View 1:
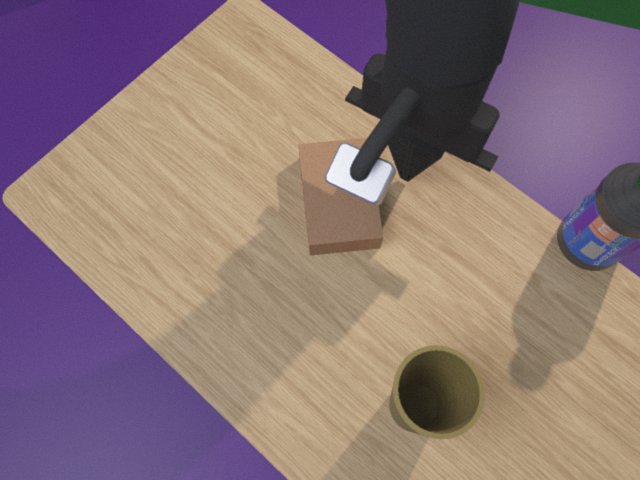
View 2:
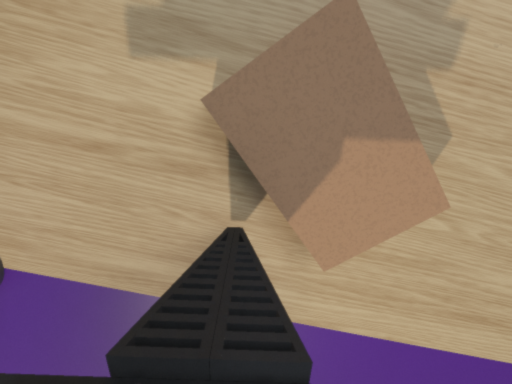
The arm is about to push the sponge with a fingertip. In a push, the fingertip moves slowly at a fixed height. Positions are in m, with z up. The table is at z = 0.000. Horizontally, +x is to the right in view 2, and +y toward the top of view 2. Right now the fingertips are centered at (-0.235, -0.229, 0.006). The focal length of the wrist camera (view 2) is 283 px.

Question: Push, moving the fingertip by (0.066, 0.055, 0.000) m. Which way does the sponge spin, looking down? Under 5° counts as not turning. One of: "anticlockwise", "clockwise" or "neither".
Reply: anticlockwise

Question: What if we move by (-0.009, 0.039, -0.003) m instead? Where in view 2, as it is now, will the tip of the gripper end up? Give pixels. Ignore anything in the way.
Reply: (216, 163)

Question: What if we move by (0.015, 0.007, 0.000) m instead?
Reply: (262, 219)
